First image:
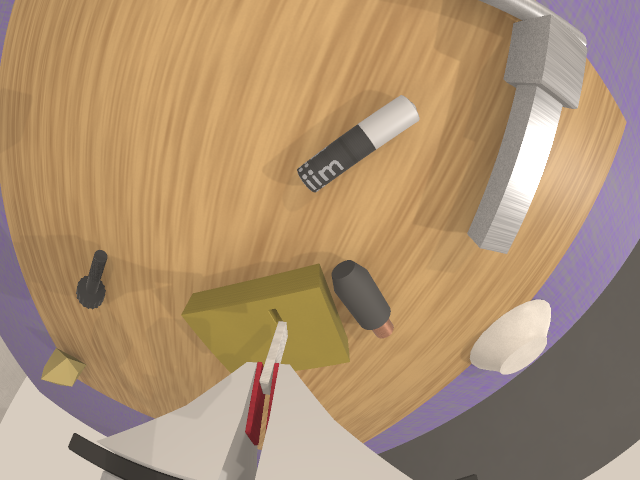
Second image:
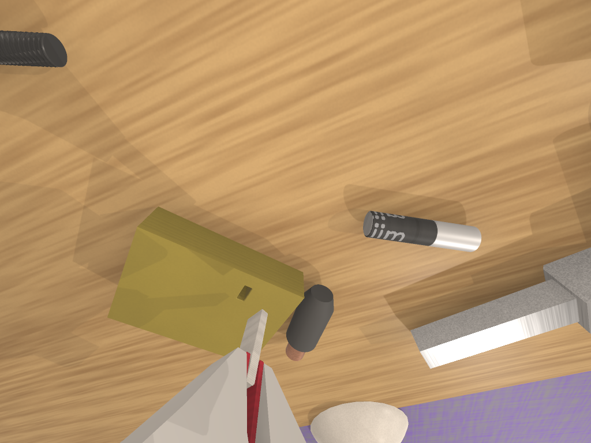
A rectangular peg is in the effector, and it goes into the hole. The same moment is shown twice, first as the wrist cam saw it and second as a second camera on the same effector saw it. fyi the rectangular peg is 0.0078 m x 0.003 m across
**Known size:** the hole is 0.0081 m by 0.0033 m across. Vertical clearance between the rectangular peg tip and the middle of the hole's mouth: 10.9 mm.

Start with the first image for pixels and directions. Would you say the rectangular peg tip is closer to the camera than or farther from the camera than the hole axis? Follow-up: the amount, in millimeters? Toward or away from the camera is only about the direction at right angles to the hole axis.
closer, 6 mm
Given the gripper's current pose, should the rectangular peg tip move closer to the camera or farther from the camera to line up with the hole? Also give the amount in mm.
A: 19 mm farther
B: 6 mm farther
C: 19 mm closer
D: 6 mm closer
B
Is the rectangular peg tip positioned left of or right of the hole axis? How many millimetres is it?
right, 4 mm
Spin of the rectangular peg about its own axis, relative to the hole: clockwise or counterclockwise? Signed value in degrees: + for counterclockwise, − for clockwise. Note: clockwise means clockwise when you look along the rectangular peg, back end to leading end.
-17
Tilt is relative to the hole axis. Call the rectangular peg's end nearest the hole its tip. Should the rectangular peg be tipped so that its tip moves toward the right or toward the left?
Its tip should move toward the left.
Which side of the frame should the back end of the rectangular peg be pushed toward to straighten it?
Right
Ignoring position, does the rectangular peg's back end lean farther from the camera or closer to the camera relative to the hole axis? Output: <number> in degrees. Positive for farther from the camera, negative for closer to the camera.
-1
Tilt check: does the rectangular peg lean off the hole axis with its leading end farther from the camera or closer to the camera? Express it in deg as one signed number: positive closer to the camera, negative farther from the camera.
-1
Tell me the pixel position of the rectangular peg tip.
(283, 328)
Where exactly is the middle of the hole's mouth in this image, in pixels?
(275, 316)
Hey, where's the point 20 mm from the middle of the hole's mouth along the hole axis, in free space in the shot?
(269, 354)
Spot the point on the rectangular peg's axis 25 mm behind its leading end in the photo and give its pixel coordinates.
(267, 382)
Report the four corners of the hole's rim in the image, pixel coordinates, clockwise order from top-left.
(268, 310), (275, 309), (282, 321), (275, 323)
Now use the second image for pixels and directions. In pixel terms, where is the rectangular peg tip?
(257, 315)
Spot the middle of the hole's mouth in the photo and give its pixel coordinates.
(244, 293)
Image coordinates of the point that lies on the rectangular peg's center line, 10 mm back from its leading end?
(252, 337)
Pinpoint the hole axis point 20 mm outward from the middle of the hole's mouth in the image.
(234, 336)
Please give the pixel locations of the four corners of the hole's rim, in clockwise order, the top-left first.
(244, 285), (252, 288), (243, 301), (236, 298)
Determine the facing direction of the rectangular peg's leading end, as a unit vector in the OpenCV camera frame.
[0.04, -0.39, 0.92]
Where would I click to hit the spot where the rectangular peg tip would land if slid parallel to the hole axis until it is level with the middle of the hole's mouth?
(261, 294)
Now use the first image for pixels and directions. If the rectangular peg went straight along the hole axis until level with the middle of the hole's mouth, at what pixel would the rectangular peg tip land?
(286, 308)
